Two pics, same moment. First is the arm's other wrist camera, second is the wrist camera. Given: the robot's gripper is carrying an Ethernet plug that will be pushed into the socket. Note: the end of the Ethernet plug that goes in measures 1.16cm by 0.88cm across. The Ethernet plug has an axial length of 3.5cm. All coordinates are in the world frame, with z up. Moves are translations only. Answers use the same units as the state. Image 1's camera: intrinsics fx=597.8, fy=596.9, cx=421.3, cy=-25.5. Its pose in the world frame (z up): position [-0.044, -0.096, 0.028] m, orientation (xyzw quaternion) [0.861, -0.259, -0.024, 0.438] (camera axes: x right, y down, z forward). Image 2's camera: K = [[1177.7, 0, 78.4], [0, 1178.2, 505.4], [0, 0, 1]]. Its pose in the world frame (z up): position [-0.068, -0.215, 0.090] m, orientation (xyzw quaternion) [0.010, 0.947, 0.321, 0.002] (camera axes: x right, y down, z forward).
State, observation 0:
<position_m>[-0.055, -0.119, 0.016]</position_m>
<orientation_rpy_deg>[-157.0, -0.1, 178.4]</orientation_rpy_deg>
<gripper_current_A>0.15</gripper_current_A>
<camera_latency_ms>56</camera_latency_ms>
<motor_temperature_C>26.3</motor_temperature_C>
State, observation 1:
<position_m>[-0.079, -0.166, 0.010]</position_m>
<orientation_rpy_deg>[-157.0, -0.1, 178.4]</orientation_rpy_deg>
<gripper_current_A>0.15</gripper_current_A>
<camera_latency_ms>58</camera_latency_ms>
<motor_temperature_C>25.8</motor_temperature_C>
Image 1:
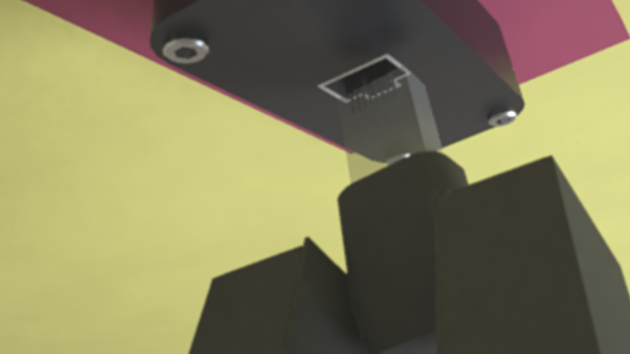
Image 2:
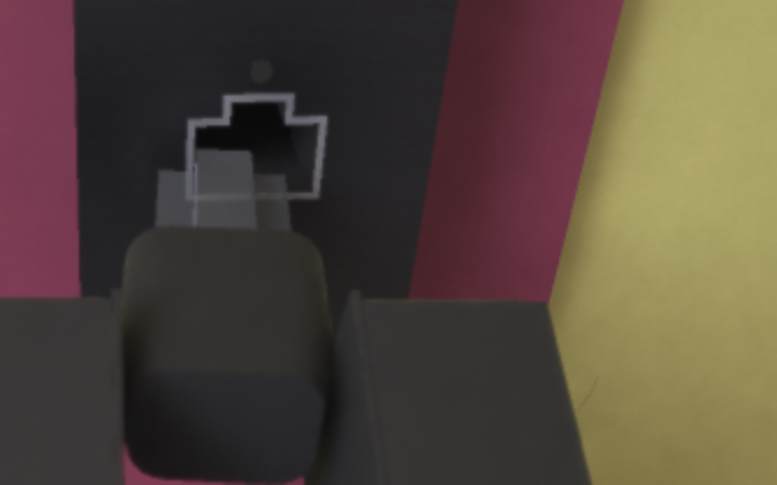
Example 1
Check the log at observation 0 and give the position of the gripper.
[-0.055, -0.119, 0.016]
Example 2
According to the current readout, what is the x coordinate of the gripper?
-0.079 m
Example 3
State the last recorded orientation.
[-157.0, -0.1, 178.4]
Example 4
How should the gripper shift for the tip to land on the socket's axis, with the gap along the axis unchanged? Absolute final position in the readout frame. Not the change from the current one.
[-0.083, -0.168, 0.010]
